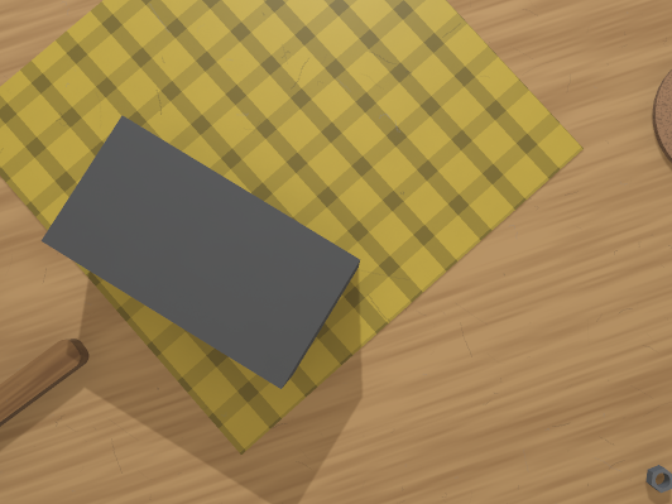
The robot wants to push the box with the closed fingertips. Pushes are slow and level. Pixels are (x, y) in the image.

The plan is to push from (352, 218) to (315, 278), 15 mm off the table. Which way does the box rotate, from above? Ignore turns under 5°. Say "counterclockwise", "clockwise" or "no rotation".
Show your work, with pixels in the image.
In the image, it goes mostly down.
The center of mass is at (214, 255). Projected to the push's height, it's at (219, 257).
The push's line passes right of the center of mass.
Pushing down, right of the center of mass, turns it clockwise.
Answer: clockwise
